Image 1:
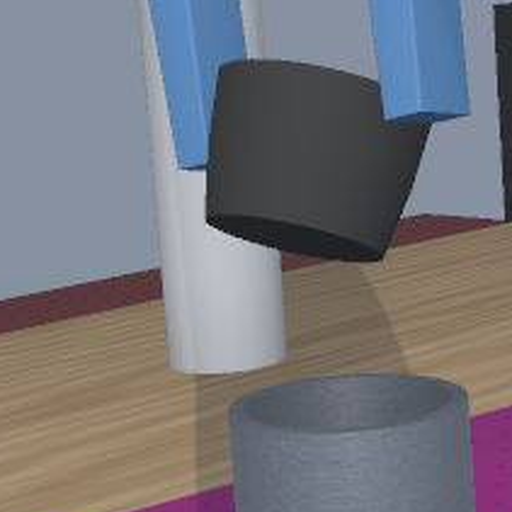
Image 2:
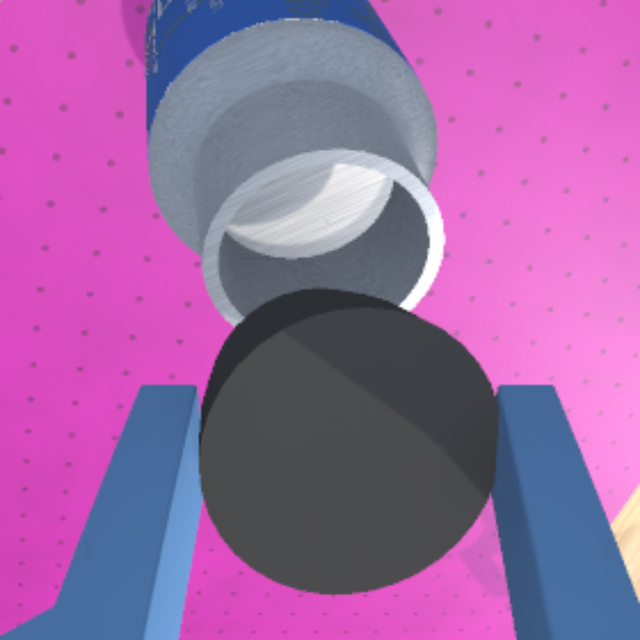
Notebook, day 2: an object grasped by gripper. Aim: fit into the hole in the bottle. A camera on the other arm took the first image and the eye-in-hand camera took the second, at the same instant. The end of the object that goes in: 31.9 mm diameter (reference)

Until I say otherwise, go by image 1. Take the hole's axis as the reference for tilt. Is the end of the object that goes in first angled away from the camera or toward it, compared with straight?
toward
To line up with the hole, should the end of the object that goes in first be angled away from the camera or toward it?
away
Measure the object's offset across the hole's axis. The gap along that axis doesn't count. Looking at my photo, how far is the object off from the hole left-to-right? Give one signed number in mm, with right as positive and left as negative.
-6 mm
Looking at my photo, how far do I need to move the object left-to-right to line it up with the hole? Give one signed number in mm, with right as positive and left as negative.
+6 mm
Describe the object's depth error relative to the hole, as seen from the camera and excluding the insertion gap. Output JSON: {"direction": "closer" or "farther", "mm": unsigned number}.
{"direction": "farther", "mm": 1}
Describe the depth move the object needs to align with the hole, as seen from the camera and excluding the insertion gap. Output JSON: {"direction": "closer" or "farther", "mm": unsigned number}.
{"direction": "closer", "mm": 1}
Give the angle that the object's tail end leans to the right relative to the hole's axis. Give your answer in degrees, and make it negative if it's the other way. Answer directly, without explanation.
16
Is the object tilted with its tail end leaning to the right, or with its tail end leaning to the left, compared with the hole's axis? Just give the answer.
right
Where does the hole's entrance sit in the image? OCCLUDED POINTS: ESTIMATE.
(347, 401)
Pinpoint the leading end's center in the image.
(294, 239)
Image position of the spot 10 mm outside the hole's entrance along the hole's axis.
(343, 337)
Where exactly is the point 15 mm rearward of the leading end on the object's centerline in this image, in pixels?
(315, 144)
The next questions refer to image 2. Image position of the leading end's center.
(315, 392)
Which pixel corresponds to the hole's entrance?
(325, 257)
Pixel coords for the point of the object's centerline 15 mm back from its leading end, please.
(340, 433)
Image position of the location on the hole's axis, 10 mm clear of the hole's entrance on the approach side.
(337, 297)
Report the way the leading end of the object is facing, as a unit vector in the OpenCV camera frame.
[-0.22, -0.31, 0.92]
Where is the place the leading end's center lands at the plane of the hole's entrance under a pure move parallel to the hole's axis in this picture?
(287, 277)
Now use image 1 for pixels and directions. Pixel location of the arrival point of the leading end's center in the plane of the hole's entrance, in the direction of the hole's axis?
(306, 402)
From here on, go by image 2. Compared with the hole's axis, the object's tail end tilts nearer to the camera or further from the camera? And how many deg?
nearer, 23 degrees
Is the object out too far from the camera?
Yes
